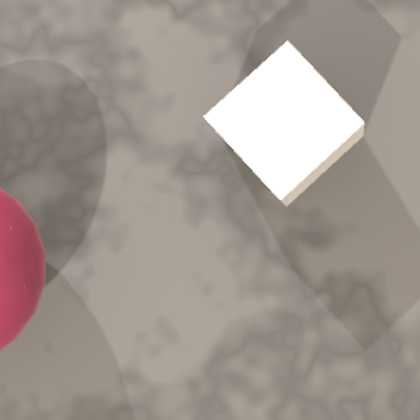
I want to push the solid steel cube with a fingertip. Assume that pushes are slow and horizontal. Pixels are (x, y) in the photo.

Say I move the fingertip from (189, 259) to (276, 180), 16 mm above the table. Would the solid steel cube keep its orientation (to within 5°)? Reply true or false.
false
